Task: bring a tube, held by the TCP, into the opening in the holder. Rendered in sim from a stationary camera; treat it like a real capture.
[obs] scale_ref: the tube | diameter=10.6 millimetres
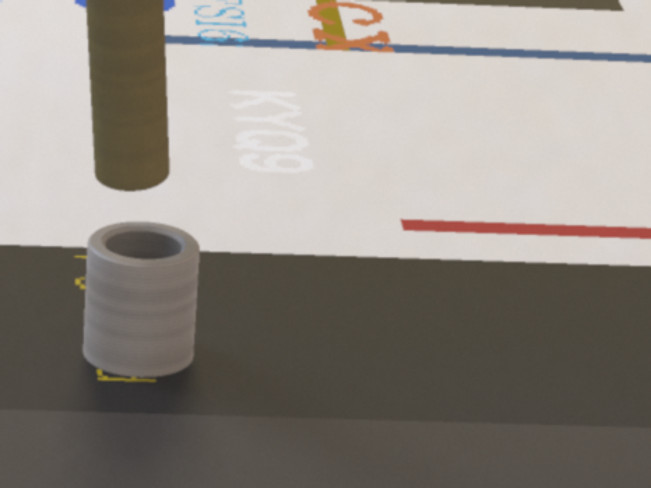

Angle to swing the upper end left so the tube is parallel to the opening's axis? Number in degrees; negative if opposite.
-4

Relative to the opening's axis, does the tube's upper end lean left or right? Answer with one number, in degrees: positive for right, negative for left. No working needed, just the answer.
-4

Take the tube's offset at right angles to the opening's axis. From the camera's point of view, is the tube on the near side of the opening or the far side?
The far side.

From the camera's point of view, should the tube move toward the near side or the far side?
Toward the near side.

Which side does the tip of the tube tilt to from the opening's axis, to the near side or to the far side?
Far side

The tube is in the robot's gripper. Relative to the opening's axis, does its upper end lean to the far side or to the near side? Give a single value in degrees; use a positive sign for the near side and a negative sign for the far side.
+9
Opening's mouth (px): [143, 242]
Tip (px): [132, 172]
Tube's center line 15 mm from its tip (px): [128, 78]
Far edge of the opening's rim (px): [144, 227]
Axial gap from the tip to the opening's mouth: 9.7 mm
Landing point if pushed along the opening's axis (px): [129, 235]
